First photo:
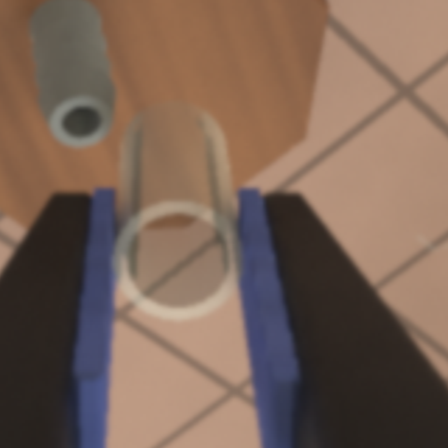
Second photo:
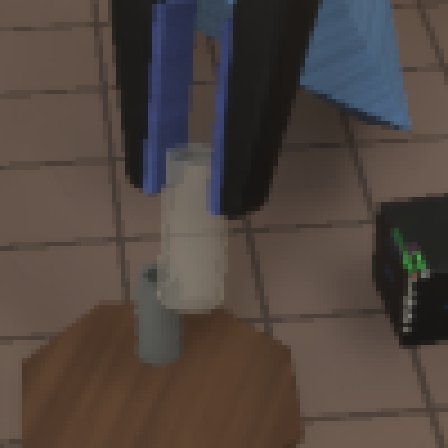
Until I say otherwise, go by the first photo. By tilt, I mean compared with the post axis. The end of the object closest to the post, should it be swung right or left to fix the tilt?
It should be swung left.

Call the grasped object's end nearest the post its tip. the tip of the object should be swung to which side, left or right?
left

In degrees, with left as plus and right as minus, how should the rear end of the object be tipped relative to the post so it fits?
-5°

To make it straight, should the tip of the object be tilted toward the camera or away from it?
The tip should be tilted 19° toward the camera.

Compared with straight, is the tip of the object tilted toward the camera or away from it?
The tip is tilted 19° away from the camera.

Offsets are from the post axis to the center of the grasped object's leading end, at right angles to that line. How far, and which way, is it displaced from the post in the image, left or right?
9.2 mm right

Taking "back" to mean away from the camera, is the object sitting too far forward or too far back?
too far back

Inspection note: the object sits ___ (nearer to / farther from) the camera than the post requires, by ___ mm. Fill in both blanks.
Farther from, 5.0 mm

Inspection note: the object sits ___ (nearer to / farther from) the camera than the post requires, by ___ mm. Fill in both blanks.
Farther from, 5.0 mm
